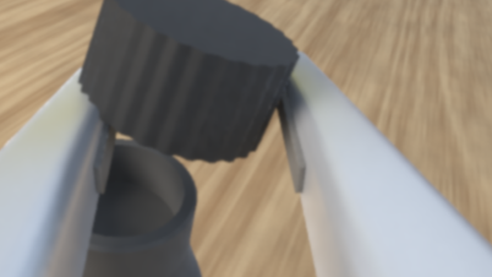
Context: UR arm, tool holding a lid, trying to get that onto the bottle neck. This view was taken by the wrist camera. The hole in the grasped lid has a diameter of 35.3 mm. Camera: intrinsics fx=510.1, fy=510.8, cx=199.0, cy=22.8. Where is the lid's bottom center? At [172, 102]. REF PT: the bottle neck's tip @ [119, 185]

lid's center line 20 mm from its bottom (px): [204, 18]
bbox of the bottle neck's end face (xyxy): [39, 138, 194, 247]
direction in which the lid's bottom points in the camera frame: [-0.34, 0.89, 0.29]
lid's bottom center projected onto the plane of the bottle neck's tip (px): [161, 173]
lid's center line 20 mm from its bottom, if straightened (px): [185, 17]
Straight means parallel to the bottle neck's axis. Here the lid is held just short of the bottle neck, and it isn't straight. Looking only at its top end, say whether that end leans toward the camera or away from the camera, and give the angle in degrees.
Away from the camera, 5.0°
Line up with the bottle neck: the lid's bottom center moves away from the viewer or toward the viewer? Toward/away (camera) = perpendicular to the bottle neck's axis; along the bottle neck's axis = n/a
toward
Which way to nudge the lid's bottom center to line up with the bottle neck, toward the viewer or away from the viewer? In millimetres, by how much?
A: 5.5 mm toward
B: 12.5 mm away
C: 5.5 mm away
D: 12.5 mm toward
A
